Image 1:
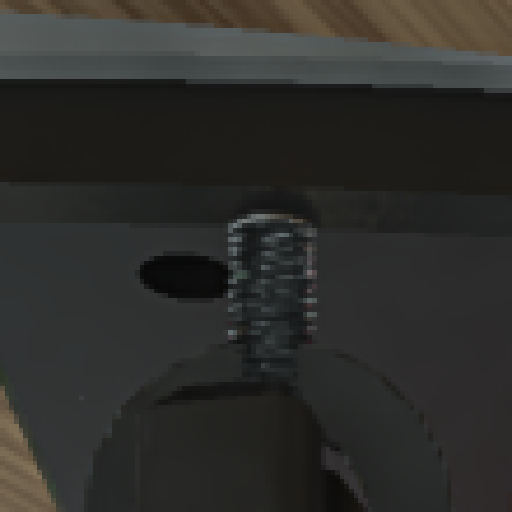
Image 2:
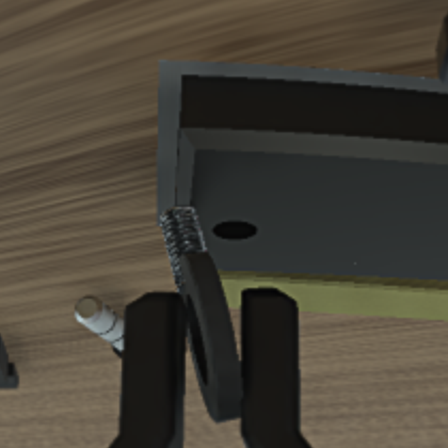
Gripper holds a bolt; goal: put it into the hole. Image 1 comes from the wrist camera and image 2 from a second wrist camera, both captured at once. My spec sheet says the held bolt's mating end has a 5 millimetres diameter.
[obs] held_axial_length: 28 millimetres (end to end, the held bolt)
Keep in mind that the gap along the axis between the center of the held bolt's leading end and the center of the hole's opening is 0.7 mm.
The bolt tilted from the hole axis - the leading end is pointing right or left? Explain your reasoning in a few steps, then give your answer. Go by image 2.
Leading end at (177, 214)
20 mm back along its center line: (213, 356)
If it were straight, that would be at (174, 362)
The difference has a component of 39.5 px right
At about 8.23 px/mm, that's 39.5 / 8.23 = 4.8 mm
Its rear end leans asin(4.8 / 20) = 14° that way, so its leading end points left
Answer: Left
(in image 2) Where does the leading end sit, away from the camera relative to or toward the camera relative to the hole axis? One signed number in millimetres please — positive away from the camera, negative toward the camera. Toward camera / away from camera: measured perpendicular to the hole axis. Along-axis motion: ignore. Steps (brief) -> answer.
Image 2: leading end at (177, 214), hole at (234, 230)
Image 1: leading end at (272, 225), hole at (187, 277)
Let g be the gap along the axis, d the offset away from image 2's camera, and s the offset to the right in image 2
s ≈ -7.6 mm
In image 2 it looks -2.1 mm out along the axis: 0.9 g + 0.43 d + 0.01 s = -2.1
In image 1 it looks 4.5 mm across the axis (right is positive): -0.98 d + 0.2 s = 4.5
Solving: g = 0.7 mm, d = -6.1 mm
Answer: -6.1
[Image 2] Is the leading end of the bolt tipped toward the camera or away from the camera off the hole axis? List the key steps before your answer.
If it were straight, the bolt would be seen about 64° from end-on
It's seen about 62° from end-on
Its rear end leans 64 - 62 = 2° toward the camera, so its leading end points away from the camera
Answer: Away
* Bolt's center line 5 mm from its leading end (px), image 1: (271, 309)
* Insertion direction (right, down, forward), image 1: [0.07, -0.96, 0.27]
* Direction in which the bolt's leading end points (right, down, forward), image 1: [0.01, -1.00, 0.04]
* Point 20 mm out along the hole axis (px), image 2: (235, 371)
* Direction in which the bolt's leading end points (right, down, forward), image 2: [-0.24, -0.94, 0.25]
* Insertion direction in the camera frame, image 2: [0.00, -0.97, 0.23]
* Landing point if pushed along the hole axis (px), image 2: (177, 209)
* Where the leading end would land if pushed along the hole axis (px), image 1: (273, 215)
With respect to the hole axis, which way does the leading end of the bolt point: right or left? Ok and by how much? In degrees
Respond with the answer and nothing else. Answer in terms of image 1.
Left, 4°
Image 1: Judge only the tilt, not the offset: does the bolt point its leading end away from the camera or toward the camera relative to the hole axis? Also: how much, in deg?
Toward, 13°
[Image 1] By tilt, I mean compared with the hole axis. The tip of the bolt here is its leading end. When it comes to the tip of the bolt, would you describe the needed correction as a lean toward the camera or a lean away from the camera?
Away
